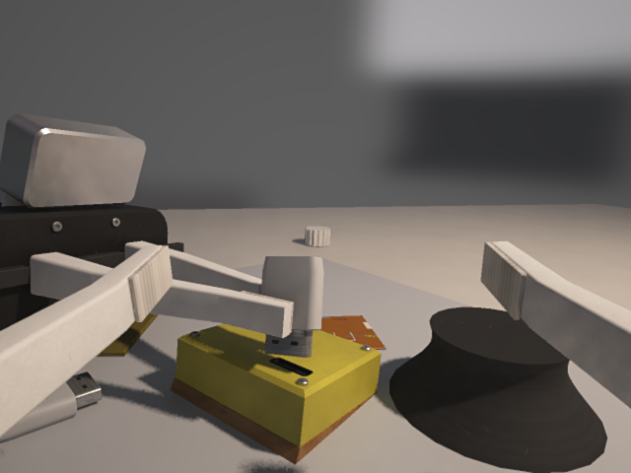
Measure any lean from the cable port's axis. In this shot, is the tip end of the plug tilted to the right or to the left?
It's tilted to the right.
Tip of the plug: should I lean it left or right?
Left.
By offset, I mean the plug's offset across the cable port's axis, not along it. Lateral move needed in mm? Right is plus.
1.6 mm
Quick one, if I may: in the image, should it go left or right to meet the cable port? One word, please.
right
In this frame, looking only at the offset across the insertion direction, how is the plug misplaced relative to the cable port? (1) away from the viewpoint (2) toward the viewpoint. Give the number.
2
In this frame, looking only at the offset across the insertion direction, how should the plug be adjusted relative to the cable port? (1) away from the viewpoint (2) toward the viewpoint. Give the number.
1
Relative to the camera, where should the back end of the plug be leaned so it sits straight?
Toward the camera
